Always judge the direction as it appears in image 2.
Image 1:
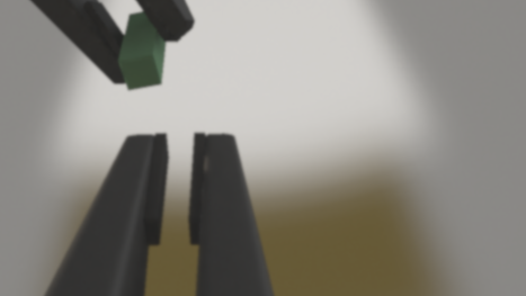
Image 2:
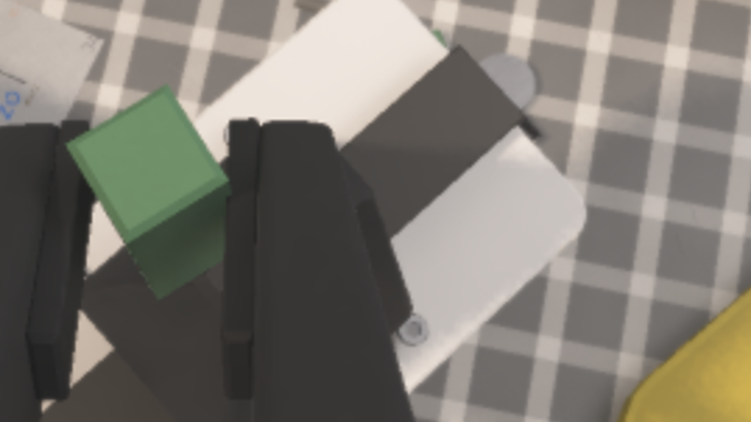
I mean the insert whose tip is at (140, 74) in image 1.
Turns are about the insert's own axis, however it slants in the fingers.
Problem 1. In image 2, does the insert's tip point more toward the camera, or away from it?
Away
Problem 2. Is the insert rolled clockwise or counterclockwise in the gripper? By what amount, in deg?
Counterclockwise, 32°
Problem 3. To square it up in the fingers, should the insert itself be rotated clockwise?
Yes
